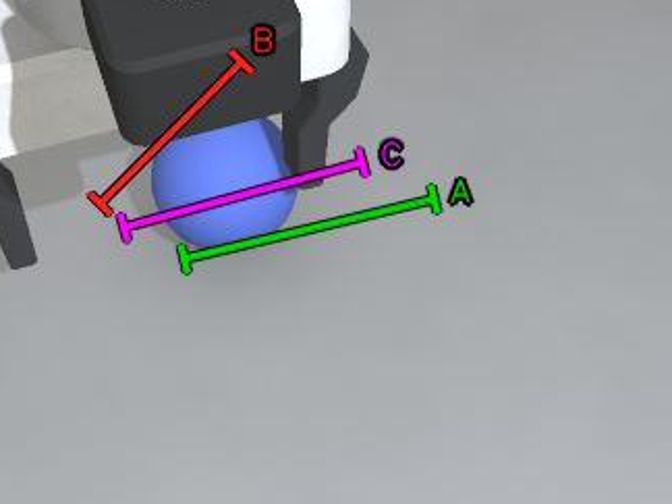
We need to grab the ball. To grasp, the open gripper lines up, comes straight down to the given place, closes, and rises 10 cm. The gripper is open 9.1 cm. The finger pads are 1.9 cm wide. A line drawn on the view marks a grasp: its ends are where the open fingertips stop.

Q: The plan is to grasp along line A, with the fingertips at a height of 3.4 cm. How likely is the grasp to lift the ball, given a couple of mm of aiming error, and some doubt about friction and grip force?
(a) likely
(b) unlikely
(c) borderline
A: b
